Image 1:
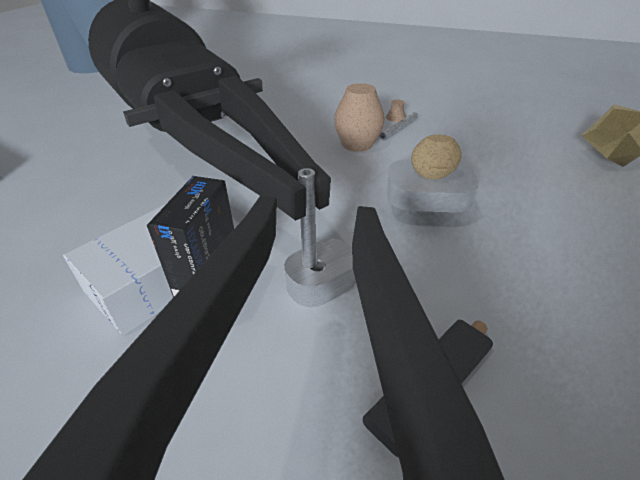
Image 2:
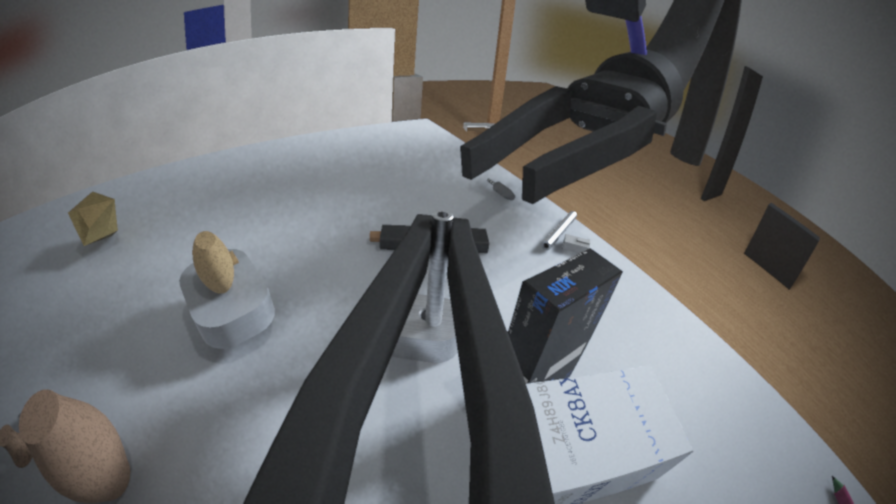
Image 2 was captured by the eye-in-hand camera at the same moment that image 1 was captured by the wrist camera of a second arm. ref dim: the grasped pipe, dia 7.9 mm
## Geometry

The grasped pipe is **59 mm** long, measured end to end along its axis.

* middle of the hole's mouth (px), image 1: (317, 265)
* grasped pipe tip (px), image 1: (309, 263)
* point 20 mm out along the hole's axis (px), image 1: (316, 238)
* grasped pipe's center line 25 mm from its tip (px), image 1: (308, 229)
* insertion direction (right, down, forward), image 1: [0.01, 0.76, 0.65]
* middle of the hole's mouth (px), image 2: (428, 314)
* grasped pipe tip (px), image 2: (433, 320)
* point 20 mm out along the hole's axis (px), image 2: (431, 283)
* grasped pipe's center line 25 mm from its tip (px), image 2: (436, 281)
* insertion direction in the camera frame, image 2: [-0.08, 0.80, 0.60]
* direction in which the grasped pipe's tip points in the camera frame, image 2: [-0.08, 0.80, 0.60]
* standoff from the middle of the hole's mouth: 0 mm
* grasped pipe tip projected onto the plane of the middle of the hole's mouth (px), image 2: (433, 320)
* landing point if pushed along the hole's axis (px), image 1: (309, 263)

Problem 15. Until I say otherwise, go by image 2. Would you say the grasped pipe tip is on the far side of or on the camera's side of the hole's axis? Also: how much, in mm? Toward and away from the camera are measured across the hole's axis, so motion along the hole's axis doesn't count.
4 mm to the camera's side
